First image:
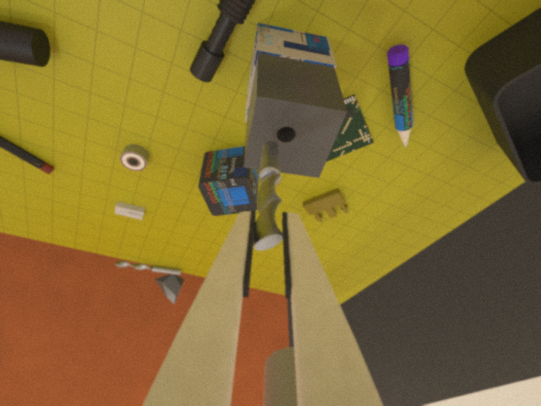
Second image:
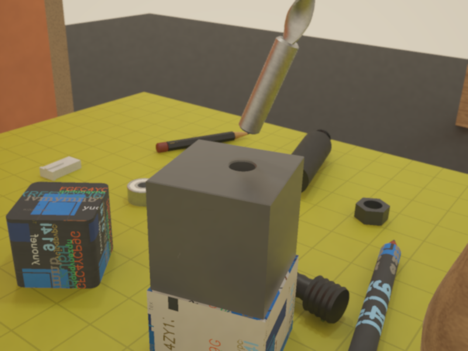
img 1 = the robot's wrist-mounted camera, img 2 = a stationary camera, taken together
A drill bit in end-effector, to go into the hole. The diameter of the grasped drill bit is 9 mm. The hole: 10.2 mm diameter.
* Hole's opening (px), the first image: (286, 135)
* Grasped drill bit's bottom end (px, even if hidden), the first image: (270, 148)
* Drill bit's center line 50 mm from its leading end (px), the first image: (269, 191)
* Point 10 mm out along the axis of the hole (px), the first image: (287, 147)
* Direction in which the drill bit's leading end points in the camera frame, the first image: [0.01, -0.46, 0.89]
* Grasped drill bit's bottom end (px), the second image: (248, 129)
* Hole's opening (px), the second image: (242, 165)
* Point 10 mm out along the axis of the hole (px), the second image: (243, 141)
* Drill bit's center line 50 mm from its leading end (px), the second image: (303, 7)
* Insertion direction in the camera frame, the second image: [-0.02, 0.91, 0.41]
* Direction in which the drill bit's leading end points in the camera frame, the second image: [-0.38, 0.83, 0.42]
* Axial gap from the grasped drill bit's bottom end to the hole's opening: 11.7 mm
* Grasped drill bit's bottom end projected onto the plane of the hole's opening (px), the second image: (247, 157)
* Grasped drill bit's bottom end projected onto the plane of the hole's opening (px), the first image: (270, 134)

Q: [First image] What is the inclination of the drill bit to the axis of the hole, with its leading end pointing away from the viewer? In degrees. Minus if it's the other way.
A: 21

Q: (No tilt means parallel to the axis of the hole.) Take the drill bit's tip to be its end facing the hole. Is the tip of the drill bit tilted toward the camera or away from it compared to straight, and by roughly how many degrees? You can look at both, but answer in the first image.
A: Away from the camera, 21°

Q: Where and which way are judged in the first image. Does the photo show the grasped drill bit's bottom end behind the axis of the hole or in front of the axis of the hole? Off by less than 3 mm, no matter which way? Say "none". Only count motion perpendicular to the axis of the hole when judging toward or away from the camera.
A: none

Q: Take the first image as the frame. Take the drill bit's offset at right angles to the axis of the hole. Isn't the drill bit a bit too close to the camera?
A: Yes
